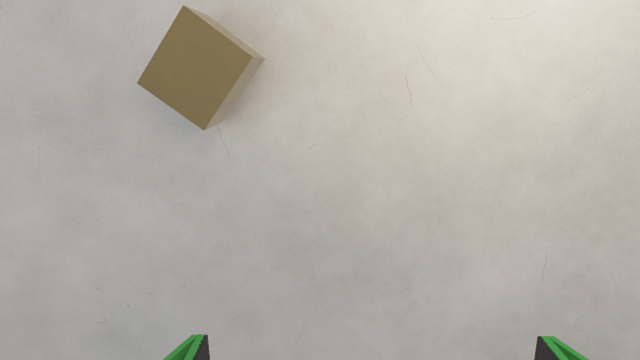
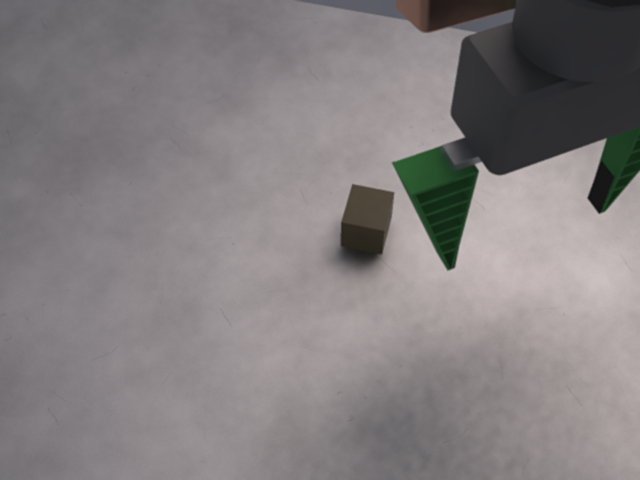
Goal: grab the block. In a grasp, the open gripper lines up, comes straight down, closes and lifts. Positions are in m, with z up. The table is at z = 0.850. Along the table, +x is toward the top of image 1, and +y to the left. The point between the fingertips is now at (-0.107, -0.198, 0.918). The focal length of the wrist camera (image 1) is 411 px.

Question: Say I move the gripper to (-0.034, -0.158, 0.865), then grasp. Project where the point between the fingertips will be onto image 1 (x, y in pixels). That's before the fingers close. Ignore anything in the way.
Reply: (251, 80)

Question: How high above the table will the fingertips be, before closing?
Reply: 0.015 m

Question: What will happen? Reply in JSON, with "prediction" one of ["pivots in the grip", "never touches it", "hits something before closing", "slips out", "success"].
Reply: {"prediction": "success"}
